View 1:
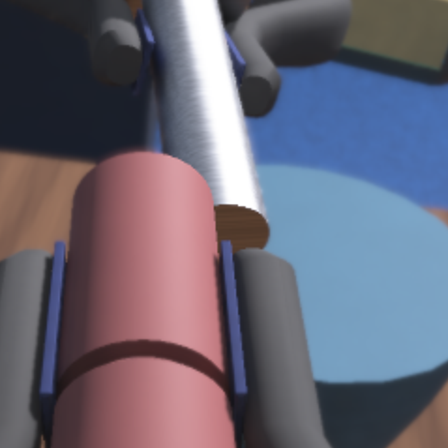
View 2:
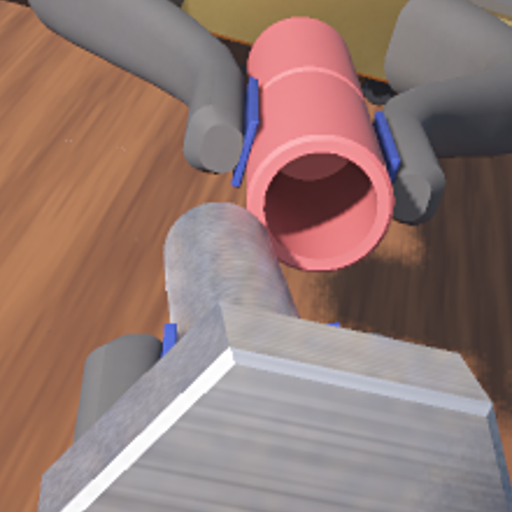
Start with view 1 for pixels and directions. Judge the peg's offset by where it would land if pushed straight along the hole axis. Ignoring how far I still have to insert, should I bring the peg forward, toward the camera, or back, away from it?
I should bring it forward.

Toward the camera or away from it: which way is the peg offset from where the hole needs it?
Away

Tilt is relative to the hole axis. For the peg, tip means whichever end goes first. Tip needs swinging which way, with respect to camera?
Toward the camera.

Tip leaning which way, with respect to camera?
Away from the camera.

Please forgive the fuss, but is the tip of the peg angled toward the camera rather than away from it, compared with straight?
No

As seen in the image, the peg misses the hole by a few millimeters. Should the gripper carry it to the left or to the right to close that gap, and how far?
To the left, 7.1 mm

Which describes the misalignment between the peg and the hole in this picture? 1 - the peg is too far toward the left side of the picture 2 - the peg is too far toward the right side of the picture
2

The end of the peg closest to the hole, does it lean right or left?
It leans right.

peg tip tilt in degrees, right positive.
4
